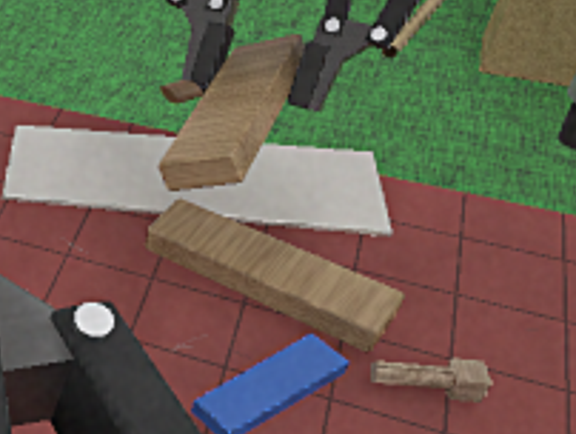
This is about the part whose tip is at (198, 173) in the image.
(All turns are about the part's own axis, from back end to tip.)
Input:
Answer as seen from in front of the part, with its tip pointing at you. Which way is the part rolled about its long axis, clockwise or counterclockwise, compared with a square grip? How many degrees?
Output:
28° counterclockwise
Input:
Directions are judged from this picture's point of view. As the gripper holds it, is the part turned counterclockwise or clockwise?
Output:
Counterclockwise
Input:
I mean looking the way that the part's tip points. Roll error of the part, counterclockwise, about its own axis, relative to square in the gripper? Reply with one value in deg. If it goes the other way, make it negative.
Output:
-28
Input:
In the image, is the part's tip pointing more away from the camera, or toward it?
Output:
Toward
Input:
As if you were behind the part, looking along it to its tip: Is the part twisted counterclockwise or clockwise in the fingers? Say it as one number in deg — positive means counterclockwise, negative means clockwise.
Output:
-28
